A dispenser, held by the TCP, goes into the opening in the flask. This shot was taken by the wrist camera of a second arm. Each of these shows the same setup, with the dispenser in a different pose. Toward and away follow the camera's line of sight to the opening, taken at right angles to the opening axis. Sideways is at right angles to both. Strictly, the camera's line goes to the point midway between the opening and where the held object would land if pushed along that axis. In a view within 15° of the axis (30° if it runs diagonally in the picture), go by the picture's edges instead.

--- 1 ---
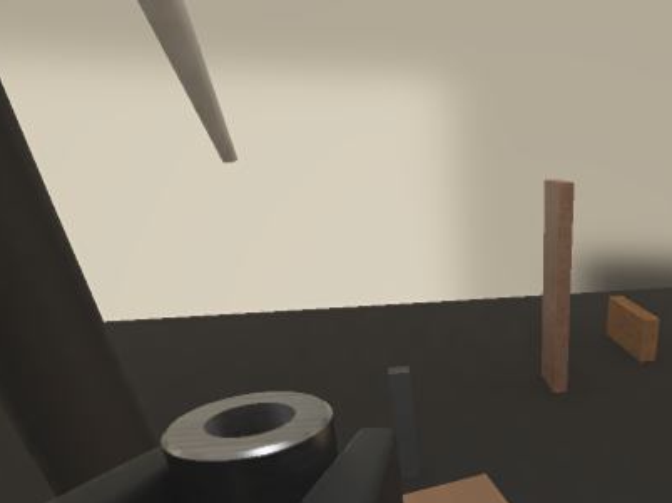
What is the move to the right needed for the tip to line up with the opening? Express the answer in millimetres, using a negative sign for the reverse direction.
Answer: -2.6

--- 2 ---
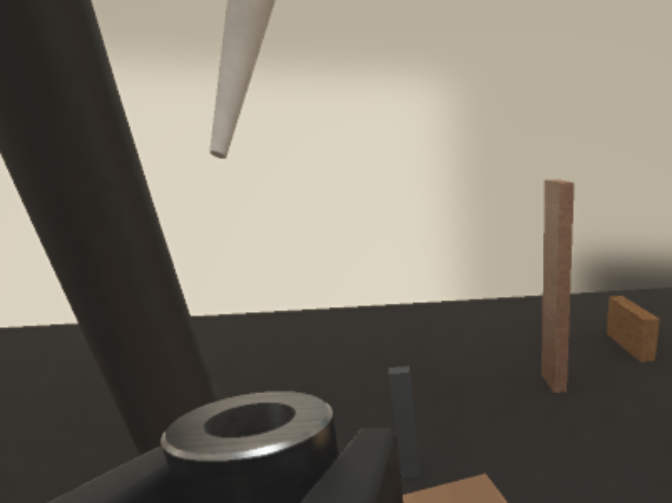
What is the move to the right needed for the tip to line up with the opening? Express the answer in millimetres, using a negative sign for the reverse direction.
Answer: -1.7

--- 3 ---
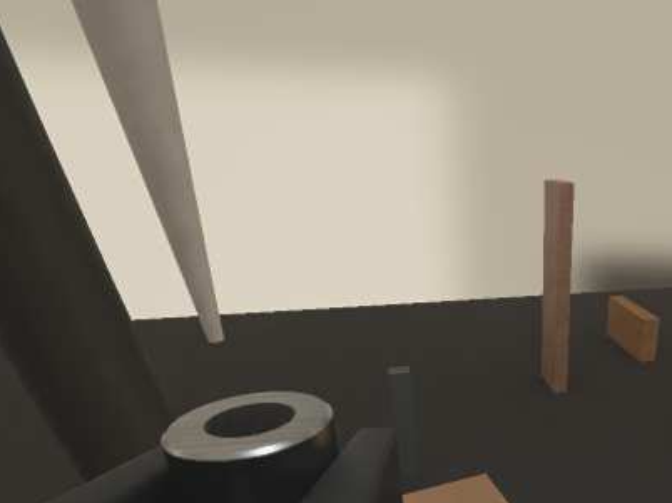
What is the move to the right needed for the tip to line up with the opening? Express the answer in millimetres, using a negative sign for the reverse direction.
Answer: 1.3
